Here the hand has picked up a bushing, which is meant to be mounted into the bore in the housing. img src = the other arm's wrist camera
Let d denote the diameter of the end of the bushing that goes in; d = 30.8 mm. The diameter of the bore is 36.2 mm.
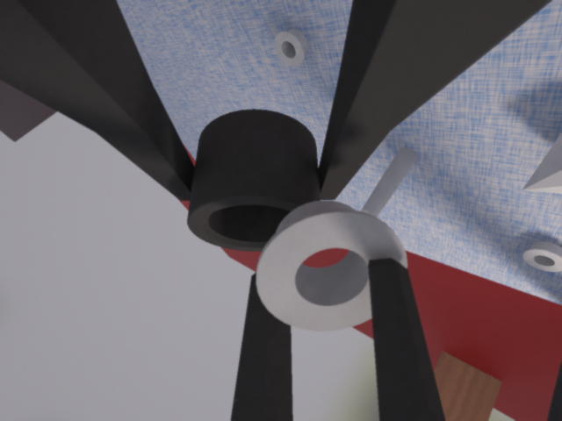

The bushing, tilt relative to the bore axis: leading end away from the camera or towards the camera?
away
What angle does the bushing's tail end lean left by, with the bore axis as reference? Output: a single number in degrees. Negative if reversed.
-4
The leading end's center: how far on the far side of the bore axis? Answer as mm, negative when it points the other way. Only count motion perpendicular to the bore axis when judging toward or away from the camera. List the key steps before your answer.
Leading end at [321, 242], bore at [255, 229]
Gap along the axis ≈ 11.5 mm
Pushed straight in, it lands at [319, 211]
Its miss has a component of 17.5 px towards the camera
Scale that way ≈ 1.18 px/mm
Offset = 17.5 / 1.18 = 14.8 mm
Answer: -14.8
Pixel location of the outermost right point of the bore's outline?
[302, 228]
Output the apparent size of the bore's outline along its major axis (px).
95 px
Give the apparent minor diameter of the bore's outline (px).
38 px
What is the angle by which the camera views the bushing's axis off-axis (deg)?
36°
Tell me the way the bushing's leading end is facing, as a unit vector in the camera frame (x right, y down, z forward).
[-0.06, -0.47, 0.88]
